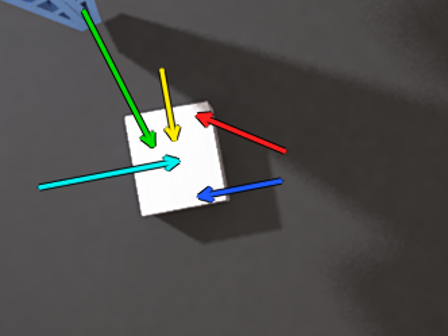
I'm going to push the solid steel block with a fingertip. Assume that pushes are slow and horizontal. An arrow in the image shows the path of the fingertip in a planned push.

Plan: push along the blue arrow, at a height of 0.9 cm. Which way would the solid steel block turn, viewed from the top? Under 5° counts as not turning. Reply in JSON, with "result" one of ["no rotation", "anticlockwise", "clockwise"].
{"result": "clockwise"}
